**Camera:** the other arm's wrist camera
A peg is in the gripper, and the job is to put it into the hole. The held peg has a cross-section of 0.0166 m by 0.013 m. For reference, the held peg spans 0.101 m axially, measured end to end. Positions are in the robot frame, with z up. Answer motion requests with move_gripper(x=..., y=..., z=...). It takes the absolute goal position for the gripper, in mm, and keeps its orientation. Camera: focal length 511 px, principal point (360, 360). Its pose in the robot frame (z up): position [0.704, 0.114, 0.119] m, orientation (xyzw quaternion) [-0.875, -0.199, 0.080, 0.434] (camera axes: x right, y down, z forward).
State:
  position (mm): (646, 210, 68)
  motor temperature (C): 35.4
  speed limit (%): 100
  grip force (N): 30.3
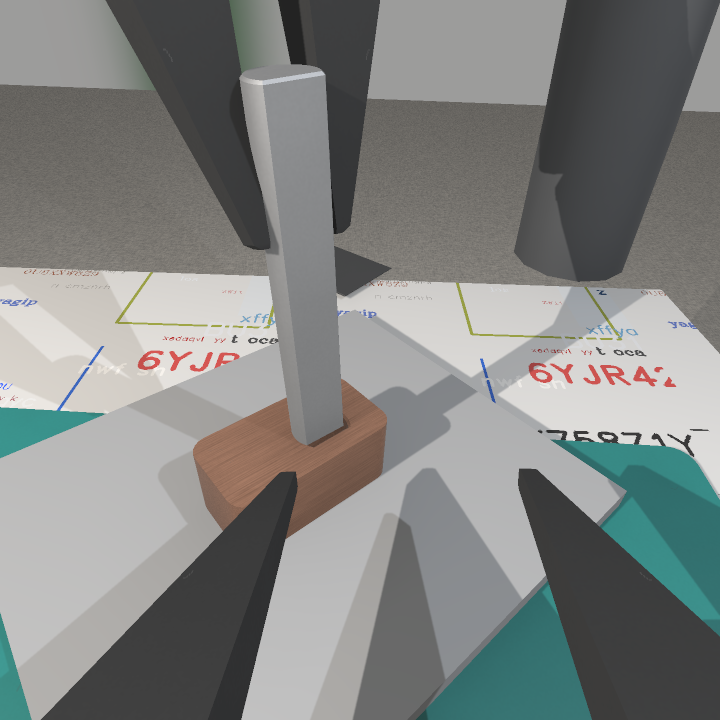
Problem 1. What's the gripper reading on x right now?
646
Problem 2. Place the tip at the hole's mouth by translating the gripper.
move_gripper(x=647, y=212, z=67)
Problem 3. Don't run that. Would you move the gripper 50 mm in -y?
move_gripper(x=646, y=160, z=68)
